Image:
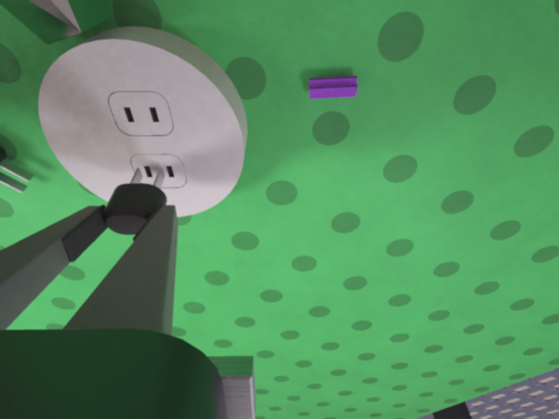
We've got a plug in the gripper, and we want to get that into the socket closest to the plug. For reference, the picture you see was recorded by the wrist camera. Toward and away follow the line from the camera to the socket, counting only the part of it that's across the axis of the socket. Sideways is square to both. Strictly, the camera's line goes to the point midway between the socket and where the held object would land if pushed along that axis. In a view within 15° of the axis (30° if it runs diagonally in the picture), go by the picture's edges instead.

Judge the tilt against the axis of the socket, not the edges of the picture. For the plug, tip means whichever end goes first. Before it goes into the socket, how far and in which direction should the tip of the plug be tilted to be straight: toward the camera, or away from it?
3.4° away from the camera
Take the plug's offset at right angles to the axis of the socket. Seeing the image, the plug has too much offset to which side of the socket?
The left
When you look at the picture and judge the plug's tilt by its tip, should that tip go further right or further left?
The tip should go further right.
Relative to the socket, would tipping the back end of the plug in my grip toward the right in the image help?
No
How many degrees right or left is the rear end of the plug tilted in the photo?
3.5° right.
